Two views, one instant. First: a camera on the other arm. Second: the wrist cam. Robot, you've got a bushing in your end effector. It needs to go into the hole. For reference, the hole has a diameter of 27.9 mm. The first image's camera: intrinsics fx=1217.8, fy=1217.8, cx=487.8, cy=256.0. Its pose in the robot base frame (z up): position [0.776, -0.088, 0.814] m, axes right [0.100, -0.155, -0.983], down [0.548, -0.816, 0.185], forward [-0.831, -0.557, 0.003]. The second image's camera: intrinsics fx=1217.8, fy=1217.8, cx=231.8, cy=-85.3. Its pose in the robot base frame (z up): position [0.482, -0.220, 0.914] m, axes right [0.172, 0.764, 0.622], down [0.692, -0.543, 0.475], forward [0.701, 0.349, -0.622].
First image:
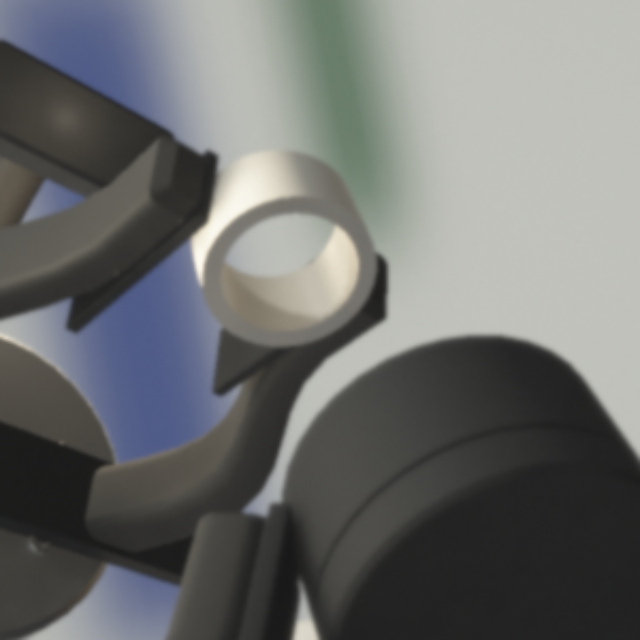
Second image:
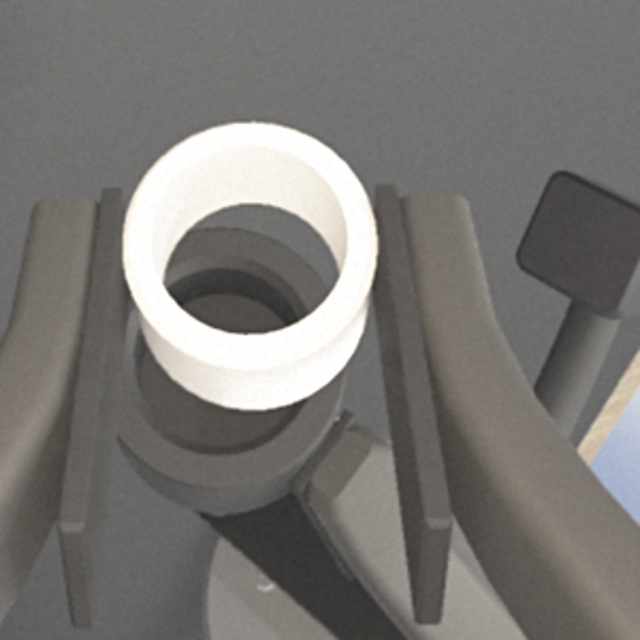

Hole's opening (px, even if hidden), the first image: (447, 473)
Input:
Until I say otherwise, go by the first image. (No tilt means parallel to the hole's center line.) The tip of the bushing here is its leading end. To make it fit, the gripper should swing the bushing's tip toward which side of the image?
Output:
Right
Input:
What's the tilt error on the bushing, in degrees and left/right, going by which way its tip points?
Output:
2.0° left
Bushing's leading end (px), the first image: (290, 273)
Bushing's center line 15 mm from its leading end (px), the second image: (249, 242)
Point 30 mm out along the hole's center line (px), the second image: (214, 294)
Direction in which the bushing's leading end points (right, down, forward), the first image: [0.30, 0.51, -0.81]
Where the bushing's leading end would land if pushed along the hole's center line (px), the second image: (253, 393)
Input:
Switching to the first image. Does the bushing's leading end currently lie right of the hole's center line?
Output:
No
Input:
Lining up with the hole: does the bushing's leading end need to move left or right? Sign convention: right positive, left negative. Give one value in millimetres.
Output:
8
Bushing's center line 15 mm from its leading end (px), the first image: (275, 227)
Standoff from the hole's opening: 55 mm
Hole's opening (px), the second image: (219, 350)
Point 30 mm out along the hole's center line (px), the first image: (382, 340)
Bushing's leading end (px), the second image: (251, 288)
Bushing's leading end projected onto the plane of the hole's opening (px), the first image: (382, 499)
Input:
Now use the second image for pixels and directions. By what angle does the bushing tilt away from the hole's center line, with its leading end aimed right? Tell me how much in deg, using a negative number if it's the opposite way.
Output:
0.7
